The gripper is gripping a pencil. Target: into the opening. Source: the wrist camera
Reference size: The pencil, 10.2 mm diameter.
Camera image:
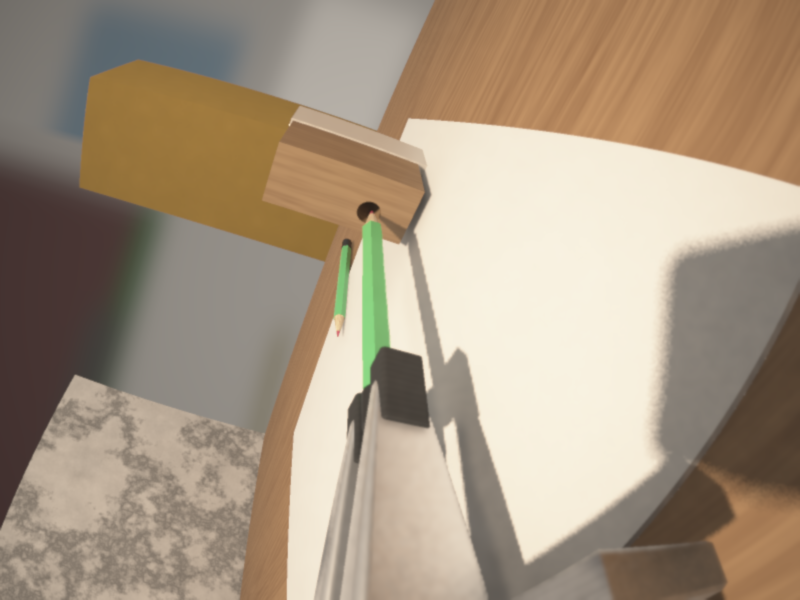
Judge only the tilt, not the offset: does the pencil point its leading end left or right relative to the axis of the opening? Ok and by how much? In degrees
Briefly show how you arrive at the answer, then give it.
Leading end at (371, 211)
50 mm back along its center line: (373, 256)
If it were straight, that would be at (371, 262)
The difference has a component of 2.1 px right
At about 2.29 px/mm, that's 2.1 / 2.29 = 0.9 mm
Its tail end leans asin(0.9 / 50) = 1° that way, so its leading end points left
So: left, 1°
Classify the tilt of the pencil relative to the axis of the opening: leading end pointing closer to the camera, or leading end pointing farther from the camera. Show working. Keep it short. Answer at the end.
Leading end at (371, 211)
50 mm back along its center line: (373, 256)
If it were straight, that would be at (371, 262)
The difference has a component of 5.8 px closer to the camera
At about 1.94 px/mm, that's 5.8 / 1.94 = 3.0 mm
Its tail end leans asin(3.0 / 50) = 3° that way, so its leading end points farther from the camera
So: farther
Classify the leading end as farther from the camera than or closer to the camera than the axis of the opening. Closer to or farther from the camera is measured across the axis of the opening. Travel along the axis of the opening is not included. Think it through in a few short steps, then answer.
Leading end at (371, 211), opening at (368, 212)
Gap along the axis ≈ 1.4 mm
Pushed straight in, it lands at (371, 210)
Its miss has a component of 1.8 px closer to the camera
Scale that way ≈ 1.67 px/mm
Offset = 1.8 / 1.67 = 1.1 mm
So: closer
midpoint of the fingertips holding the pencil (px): (382, 384)
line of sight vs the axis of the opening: 26°
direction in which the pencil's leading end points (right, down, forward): [-0.07, -0.56, 0.83]
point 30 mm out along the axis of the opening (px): (368, 240)
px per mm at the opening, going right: 1.9
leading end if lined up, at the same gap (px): (368, 213)
